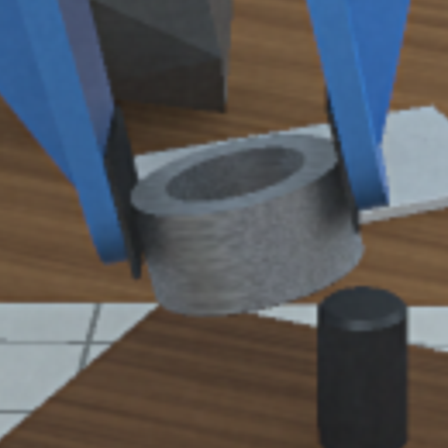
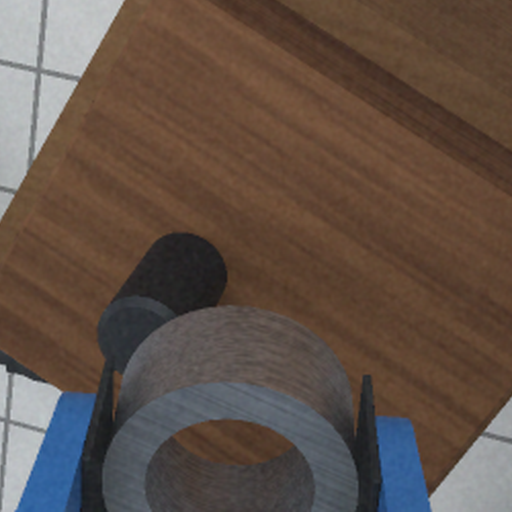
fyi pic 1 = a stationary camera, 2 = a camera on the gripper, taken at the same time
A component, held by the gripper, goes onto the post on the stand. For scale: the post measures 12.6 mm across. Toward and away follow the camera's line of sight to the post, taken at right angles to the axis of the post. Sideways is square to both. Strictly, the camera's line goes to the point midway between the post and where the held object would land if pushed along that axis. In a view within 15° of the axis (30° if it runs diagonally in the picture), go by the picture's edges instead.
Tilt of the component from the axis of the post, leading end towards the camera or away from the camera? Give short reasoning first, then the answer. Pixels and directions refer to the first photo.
If it were straight, the component would be seen about 65° from end-on
It's seen about 70° from end-on
Its tail end leans 70 - 65 = 5° away from the camera, so its leading end points towards the camera
Final answer: Towards
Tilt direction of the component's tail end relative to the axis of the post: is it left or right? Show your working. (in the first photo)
Leading end at (259, 273)
10 mm back along its center line: (243, 205)
If it were straight, that would be at (258, 206)
The difference has a component of 15.1 px left
At about 7.42 px/mm, that's 15.1 / 7.42 = 2.0 mm
Its tail end leans asin(2.0 / 10) = 12° that way, so its leading end points right
Final answer: Left
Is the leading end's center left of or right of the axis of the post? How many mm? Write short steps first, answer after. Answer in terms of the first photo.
Leading end at (259, 273), post at (362, 303)
Gap along the axis ≈ 3.2 mm
Pushed straight on, it lands at (260, 294)
Its miss has a component of 101.8 px left
Scale that way ≈ 7.34 px/mm
Offset = 101.8 / 7.34 = 13.9 mm
Final answer: 13.9 mm left
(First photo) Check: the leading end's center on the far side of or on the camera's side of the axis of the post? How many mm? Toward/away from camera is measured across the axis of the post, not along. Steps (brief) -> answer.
The first photo: leading end at (259, 273), post at (362, 303)
The second photo: leading end at (235, 403), post at (140, 344)
Let g be the gap along the axis, d the offset away from the first photo's camera, and s the offset to the right in the first photo
s ≈ -13.9 mm
In the first photo it looks 4.3 mm out along the axis: 0.9 g + 0.44 d + 0.01 s = 4.3
In the second photo it looks -0.4 mm out along the axis: 0.58 g + 0.74 d + 0.35 s = -0.4
Solving: g = 3.2 mm, d = 3.5 mm
Final answer: 3.5 mm to the far side
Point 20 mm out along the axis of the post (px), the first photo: (361, 168)
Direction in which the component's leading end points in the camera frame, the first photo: [0.19, 0.92, 0.33]
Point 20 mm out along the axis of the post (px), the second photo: (82, 435)
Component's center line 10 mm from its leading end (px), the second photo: (231, 459)
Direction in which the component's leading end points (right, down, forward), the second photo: [0.04, -0.35, 0.94]
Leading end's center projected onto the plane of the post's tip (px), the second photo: (242, 389)
